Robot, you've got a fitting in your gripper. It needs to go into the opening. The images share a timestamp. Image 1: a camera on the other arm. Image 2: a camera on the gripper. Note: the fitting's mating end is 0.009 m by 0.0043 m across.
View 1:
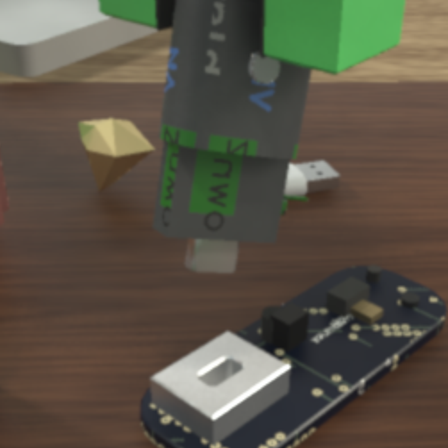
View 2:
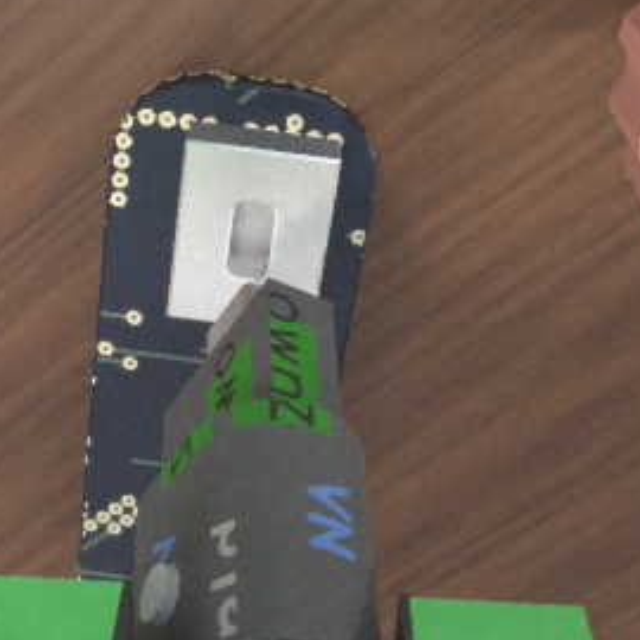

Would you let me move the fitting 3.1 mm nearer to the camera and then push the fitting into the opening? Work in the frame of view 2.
Not yet. That move goes the wrong way. Tilt the fitting's rear end 5° to the left and 19° nearer to the camera, pivoting on its tip. Roll it 22° anticlockwise, as seen from its rear end. Shift the fitting 3.1 mm further from the camera. Then slide it straight in.

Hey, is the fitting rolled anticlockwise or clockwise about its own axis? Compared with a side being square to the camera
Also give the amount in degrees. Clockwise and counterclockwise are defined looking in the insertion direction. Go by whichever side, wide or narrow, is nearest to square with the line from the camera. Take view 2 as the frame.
clockwise, 30°
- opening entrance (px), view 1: (221, 370)
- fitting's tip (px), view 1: (209, 269)
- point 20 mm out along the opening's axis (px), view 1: (220, 288)
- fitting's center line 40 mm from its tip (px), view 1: (244, 40)
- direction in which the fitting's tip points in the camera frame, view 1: [-0.17, 0.93, 0.32]
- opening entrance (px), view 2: (250, 242)
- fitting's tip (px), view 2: (243, 314)
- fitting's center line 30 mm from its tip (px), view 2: (248, 558)
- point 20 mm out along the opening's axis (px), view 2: (243, 316)
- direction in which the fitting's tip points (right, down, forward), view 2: [0.00, -0.76, 0.65]
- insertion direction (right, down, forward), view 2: [0.06, -0.51, 0.86]
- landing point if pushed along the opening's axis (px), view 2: (253, 218)
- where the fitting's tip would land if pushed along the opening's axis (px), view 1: (210, 377)
